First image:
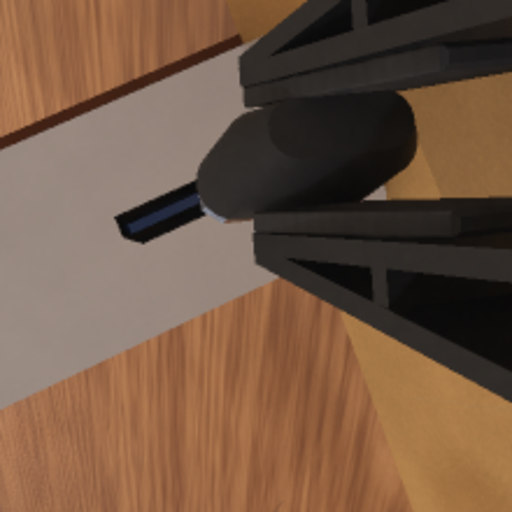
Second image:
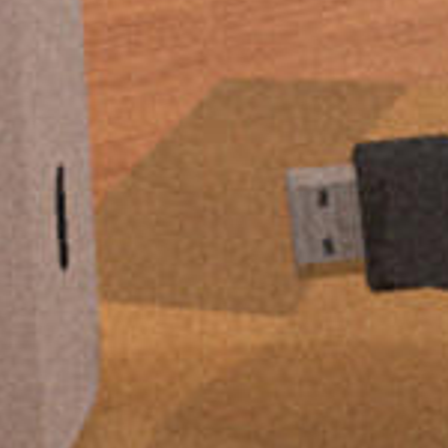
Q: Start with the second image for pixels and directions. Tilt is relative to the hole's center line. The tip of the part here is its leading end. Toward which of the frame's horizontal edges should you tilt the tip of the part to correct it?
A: Toward the top edge
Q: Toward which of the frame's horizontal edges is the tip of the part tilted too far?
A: Toward the bottom edge
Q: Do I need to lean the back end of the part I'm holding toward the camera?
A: Yes.
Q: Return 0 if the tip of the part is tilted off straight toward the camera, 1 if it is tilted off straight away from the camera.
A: 0
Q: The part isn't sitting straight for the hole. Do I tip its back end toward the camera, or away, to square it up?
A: Toward
